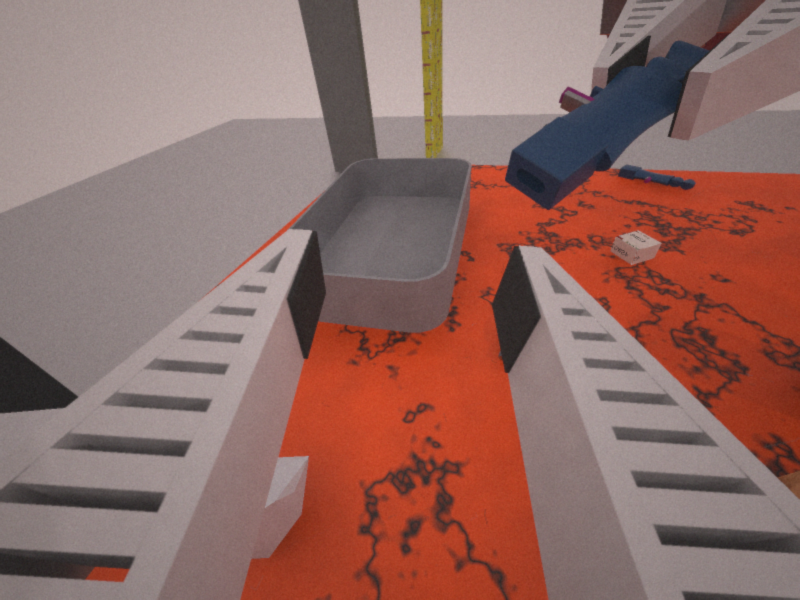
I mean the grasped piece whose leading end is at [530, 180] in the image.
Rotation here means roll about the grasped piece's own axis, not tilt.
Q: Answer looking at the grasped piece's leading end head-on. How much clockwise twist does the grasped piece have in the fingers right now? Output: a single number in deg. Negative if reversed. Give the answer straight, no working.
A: 17
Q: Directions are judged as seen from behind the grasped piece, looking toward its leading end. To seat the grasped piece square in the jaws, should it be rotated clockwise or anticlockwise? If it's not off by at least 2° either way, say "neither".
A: clockwise
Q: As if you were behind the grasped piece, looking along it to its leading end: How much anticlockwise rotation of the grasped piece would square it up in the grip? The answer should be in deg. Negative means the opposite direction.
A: -17
